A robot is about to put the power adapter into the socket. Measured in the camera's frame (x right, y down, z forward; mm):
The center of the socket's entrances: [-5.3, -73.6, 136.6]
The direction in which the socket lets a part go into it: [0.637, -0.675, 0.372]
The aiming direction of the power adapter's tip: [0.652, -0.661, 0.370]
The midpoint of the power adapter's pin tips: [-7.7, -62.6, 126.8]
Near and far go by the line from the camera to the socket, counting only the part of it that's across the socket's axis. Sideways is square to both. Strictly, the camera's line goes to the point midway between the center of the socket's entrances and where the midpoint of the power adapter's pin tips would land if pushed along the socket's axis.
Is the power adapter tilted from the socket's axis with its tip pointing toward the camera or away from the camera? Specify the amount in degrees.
toward, 1°
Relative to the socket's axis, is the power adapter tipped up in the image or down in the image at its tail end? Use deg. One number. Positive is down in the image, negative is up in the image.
-1
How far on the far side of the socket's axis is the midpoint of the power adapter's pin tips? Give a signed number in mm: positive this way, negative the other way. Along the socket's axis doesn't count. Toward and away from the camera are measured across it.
-7
